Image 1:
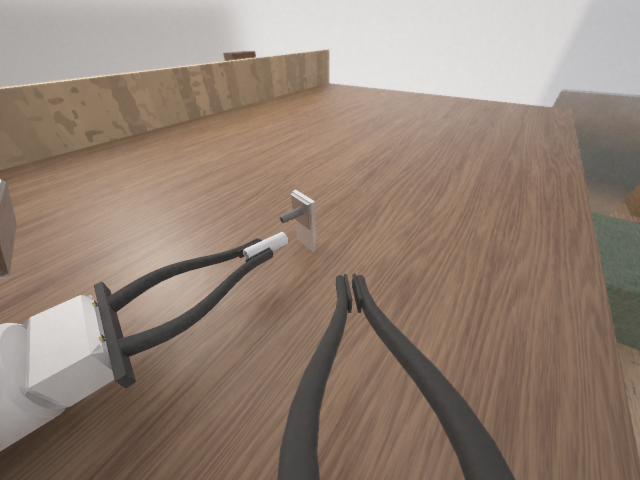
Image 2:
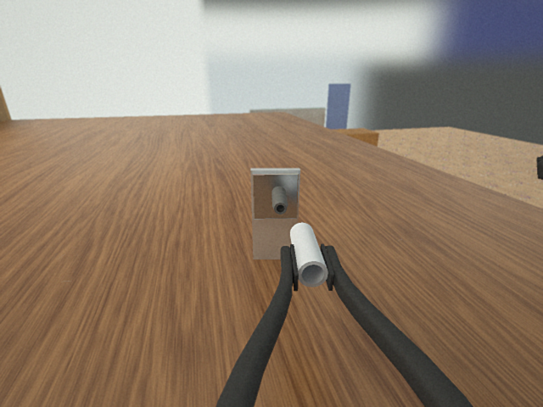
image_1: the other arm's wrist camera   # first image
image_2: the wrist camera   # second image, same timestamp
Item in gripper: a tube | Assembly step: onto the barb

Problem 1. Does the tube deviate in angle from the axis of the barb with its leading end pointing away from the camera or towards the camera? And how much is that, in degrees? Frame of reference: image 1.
Away, 3°
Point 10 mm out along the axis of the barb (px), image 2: (281, 216)
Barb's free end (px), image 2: (280, 208)
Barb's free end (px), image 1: (281, 220)
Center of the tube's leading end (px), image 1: (284, 238)
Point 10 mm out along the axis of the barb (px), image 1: (273, 224)
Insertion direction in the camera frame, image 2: [-0.01, -0.39, 0.92]
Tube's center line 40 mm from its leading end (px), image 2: (312, 272)
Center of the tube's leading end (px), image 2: (301, 233)
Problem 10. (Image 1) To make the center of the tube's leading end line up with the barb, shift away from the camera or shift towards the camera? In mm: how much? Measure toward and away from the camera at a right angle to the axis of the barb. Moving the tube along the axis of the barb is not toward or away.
Away, 0.6 mm
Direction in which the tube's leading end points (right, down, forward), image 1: [0.75, -0.40, 0.54]
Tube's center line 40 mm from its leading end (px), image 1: (248, 255)
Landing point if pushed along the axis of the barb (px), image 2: (300, 227)
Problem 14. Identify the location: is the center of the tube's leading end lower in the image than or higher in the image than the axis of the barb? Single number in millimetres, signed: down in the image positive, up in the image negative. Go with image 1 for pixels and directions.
17.3
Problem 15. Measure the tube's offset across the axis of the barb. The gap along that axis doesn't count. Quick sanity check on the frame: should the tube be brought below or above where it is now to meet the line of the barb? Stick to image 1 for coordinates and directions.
Above
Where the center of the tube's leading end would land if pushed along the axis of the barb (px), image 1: (289, 235)
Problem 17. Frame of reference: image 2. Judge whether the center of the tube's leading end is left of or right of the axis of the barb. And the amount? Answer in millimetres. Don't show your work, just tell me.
Right, 9.7 mm
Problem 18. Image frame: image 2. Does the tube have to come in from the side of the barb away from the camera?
Yes
